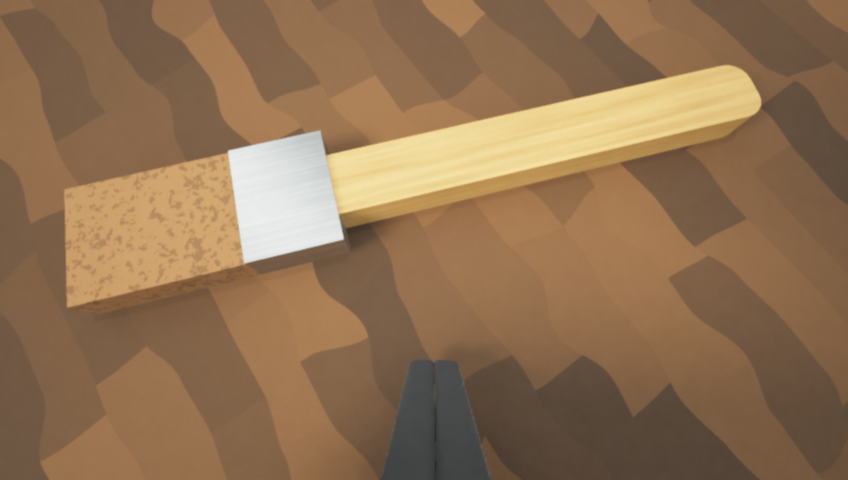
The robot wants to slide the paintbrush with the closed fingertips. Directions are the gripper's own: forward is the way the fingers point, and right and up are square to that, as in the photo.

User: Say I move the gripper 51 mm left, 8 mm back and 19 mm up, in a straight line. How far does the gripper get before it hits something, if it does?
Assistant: All the way

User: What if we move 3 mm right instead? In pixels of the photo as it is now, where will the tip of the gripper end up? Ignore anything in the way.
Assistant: (447, 366)

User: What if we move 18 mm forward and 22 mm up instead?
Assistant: (434, 254)

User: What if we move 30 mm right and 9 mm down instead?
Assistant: (547, 394)

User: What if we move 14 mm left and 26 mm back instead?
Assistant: (367, 457)
